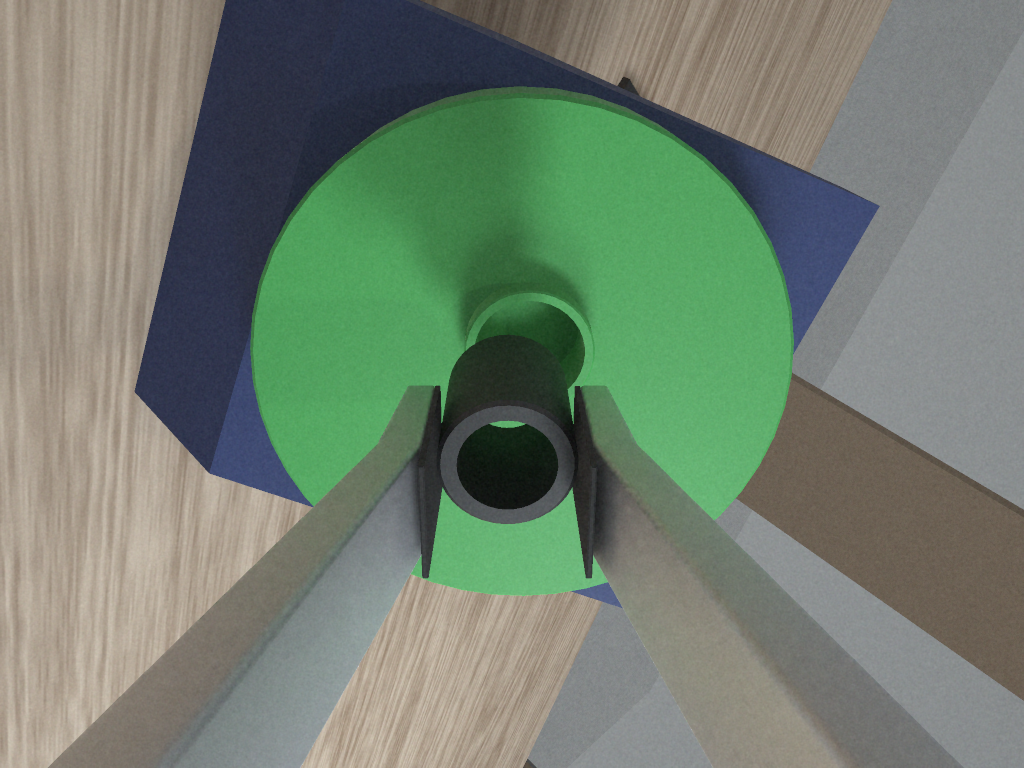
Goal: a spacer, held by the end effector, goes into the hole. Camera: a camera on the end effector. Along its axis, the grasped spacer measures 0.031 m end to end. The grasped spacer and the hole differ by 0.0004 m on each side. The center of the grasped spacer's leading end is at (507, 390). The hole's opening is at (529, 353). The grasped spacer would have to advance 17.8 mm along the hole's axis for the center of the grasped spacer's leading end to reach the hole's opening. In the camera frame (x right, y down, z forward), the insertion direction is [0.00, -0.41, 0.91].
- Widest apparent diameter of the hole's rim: 111 px
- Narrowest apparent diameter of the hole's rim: 102 px
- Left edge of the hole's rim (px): (474, 355)
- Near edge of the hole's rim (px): (528, 301)
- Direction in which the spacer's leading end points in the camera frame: [0.00, -0.41, 0.91]
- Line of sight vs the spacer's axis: 24.4°
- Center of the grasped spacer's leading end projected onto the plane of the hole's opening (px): (507, 356)
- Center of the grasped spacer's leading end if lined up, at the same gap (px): (531, 387)

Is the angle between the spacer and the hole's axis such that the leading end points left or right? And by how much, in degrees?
0.0°

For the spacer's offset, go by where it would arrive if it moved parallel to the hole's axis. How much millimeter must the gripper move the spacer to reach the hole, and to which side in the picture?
4.8 mm to the right

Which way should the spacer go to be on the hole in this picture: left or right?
right
